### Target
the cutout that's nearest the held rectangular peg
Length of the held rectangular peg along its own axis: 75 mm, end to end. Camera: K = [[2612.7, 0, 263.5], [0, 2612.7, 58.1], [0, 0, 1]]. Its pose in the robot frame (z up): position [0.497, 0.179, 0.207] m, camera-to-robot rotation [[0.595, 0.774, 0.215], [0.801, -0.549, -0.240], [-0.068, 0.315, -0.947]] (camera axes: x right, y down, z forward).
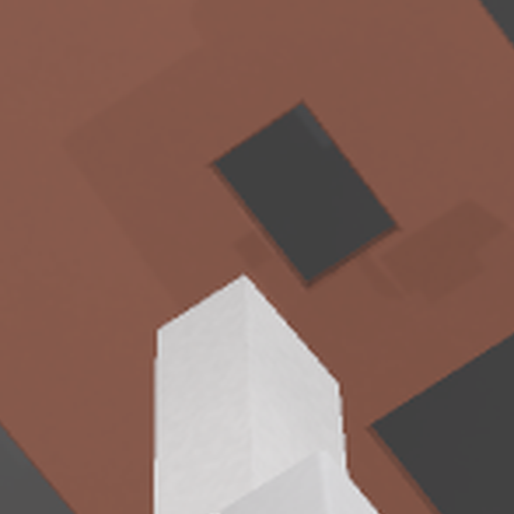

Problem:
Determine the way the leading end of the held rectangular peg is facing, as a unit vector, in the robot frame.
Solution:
[-0.17, 0.01, -0.99]
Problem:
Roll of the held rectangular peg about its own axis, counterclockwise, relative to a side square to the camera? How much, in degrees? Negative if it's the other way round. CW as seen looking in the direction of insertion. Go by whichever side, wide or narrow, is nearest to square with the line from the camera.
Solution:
34
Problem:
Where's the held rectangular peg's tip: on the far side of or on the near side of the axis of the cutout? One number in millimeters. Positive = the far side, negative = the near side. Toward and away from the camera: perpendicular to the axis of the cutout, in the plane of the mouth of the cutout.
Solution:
3.2
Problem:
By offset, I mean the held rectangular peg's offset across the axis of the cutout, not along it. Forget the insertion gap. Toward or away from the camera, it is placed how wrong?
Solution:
Too far away from the camera
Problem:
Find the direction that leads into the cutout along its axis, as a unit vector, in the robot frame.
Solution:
[0.00, 0.00, -1.00]
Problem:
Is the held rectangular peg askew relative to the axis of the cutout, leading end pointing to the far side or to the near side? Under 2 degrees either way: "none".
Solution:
near side
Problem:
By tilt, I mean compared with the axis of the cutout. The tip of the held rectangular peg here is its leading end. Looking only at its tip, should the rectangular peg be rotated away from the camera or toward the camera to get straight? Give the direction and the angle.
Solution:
Away from the camera, 7°
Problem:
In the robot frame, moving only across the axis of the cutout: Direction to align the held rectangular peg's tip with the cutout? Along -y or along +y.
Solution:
+y
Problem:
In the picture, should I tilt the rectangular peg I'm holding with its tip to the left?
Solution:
No
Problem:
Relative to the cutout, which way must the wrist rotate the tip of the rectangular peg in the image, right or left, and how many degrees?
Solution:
Right, 7 degrees
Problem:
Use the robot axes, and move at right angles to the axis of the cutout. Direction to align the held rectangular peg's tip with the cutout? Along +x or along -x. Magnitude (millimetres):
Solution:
-x, 0.8 mm
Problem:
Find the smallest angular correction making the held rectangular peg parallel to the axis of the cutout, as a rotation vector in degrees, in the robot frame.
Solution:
[0, -10, 0]
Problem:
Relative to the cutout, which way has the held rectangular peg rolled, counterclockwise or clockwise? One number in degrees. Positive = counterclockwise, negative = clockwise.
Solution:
-1
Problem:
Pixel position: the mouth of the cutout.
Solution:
(303, 198)
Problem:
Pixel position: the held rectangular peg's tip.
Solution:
(248, 357)
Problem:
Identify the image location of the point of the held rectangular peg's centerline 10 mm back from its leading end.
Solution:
(252, 444)
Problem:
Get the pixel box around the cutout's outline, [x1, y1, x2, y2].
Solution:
[208, 104, 398, 291]
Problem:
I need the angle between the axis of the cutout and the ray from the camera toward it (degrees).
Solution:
22 degrees
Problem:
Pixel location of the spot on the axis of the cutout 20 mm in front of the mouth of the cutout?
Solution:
(287, 308)
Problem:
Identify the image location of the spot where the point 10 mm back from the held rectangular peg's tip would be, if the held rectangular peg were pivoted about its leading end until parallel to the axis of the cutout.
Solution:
(236, 425)
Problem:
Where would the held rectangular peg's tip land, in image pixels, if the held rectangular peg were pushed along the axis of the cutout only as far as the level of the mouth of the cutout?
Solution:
(270, 234)
